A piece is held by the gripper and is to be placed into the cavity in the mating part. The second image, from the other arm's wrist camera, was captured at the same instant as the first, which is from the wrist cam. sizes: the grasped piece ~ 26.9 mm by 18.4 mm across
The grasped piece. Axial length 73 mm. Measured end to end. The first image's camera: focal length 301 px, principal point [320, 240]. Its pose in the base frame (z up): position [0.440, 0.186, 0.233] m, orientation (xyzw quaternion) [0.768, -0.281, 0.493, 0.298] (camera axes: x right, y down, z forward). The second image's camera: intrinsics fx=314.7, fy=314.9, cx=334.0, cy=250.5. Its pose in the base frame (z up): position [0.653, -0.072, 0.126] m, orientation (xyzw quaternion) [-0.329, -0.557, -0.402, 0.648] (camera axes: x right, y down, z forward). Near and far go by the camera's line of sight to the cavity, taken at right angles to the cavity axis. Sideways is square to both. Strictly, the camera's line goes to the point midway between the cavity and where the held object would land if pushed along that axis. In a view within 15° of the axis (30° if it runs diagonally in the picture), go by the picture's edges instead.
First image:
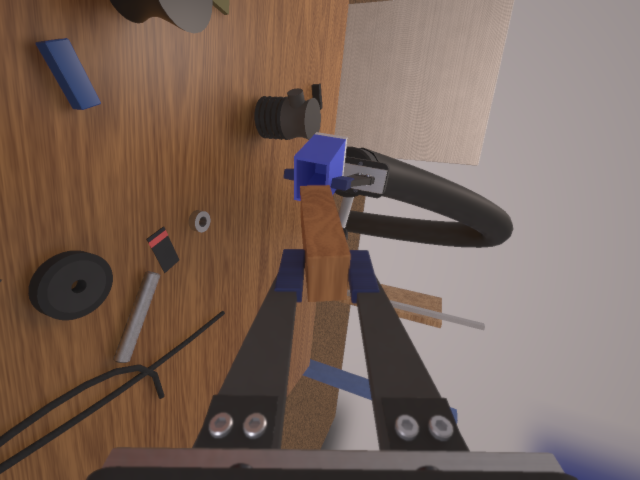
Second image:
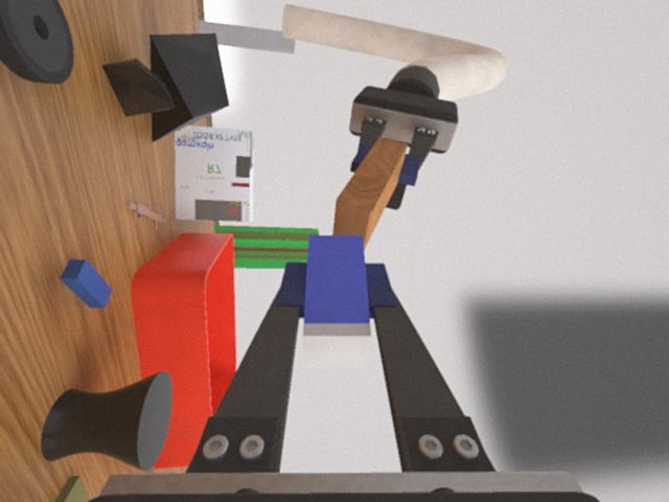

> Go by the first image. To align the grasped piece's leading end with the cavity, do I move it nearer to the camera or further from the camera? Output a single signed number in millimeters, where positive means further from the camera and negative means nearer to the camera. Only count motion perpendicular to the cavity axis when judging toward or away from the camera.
-3.1
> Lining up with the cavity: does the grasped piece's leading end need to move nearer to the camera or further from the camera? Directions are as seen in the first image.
Nearer
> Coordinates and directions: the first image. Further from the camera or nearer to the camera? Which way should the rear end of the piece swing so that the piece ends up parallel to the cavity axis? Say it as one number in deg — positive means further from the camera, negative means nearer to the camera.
+15
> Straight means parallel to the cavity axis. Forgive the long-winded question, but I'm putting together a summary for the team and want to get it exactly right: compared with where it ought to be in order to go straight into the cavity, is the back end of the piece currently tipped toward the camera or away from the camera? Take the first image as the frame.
Toward
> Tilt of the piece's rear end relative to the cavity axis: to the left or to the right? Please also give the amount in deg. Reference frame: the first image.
18° right
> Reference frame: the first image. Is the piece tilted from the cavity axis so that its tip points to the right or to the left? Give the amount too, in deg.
18° left
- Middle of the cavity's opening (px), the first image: [310, 182]
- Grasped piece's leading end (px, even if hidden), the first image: [314, 204]
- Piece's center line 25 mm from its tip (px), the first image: [318, 224]
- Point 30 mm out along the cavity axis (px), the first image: [294, 205]
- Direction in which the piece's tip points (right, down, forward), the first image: [-0.10, -0.56, 0.82]
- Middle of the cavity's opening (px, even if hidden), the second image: [335, 257]
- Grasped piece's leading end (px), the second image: [350, 227]
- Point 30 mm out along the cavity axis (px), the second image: [334, 214]
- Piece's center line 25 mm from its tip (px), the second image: [366, 199]
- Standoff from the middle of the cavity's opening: 13.9 mm
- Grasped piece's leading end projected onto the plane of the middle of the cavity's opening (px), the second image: [351, 248]
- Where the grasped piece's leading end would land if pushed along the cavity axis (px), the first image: [321, 194]
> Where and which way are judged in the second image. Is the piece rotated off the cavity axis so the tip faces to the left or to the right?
Left
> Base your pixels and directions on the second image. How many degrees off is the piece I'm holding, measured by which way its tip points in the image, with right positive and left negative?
-22°
